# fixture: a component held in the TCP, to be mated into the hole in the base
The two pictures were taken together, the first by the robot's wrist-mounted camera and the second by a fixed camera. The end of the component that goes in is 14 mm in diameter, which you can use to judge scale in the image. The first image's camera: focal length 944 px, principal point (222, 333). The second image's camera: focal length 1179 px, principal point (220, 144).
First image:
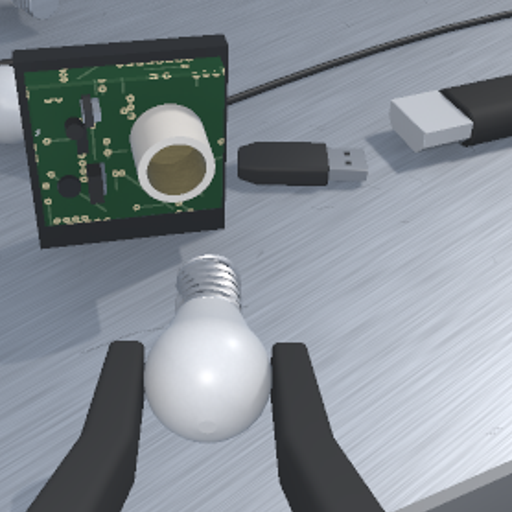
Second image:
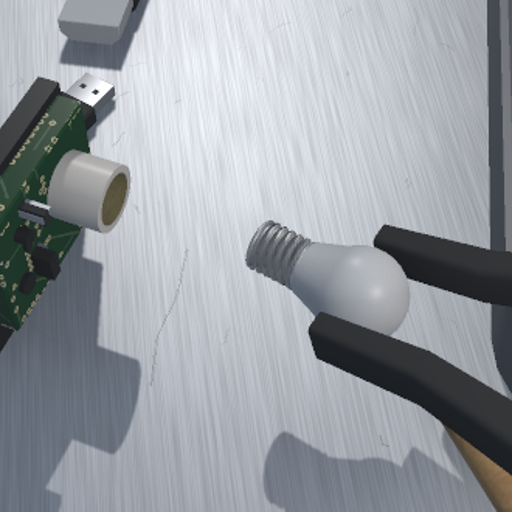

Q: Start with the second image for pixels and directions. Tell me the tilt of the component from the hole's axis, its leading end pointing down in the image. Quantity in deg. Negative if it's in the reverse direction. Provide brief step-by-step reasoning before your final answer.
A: Leading end at (259, 243)
30 mm back along its center line: (361, 296)
If it were straight, that would be at (371, 278)
The difference has a component of 19.4 px down in the image
At about 4.06 px/mm, that's 19.4 / 4.06 = 4.8 mm
Its back end leans asin(4.8 / 30) = 9° that way, so its leading end points up in the image
So: -9

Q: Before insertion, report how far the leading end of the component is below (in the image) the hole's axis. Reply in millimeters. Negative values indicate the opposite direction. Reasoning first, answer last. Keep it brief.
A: Leading end at (259, 243), hole at (114, 199)
Gap along the axis ≈ 41.6 mm
Pushed straight in, it lands at (114, 197)
Its miss has a component of 1.7 px up in the image
Scale that way ≈ 3.76 px/mm
Offset = 1.7 / 3.76 = 0.5 mm
So: -0.5

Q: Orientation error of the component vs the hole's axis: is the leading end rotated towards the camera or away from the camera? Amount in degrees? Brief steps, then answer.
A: If it were straight, the component would be seen about 76° from end-on
It's seen about 70° from end-on
Its back end leans 76 - 70 = 6° towards the camera, so its leading end points away from the camera
So: 6 deg away
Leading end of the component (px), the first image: (208, 277)
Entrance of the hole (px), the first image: (176, 170)
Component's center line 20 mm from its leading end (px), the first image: (208, 343)
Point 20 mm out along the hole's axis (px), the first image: (191, 219)
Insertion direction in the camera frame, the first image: [-0.20, -0.69, 0.70]
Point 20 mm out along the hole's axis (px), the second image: (182, 220)
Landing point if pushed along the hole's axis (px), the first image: (176, 167)
